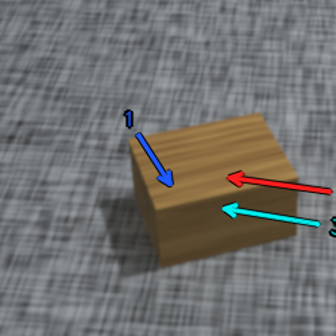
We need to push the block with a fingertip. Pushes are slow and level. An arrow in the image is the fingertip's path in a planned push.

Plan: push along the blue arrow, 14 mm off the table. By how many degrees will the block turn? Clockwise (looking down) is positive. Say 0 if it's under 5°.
-16
